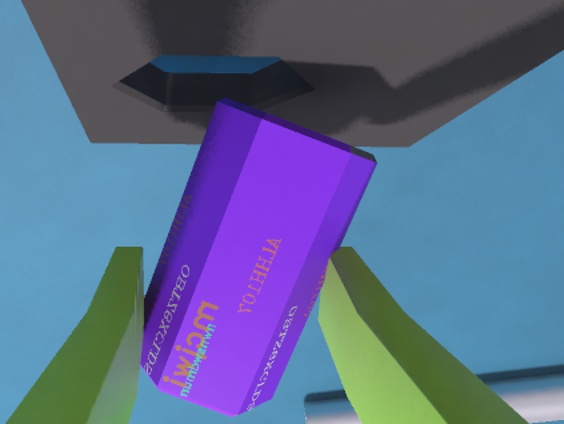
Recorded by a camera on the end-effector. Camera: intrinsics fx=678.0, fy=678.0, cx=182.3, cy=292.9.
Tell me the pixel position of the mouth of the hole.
(213, 87)
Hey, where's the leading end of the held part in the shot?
(300, 126)
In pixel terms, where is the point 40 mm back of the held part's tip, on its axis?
(212, 340)
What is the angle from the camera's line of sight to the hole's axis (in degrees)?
73°
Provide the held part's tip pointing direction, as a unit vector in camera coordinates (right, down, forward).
[0.35, -0.90, -0.28]
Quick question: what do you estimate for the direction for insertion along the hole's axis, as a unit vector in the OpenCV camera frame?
[0.01, -1.00, 0.01]
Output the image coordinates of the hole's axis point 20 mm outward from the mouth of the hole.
(212, 204)
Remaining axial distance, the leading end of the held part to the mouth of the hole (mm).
7.7 mm
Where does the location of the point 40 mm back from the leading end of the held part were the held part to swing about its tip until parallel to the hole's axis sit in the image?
(298, 370)
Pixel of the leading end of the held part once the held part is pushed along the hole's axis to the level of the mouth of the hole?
(300, 79)
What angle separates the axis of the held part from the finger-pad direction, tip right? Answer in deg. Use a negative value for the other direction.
20
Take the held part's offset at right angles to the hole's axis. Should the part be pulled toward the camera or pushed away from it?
pushed
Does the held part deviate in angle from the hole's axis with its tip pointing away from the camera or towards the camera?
Towards
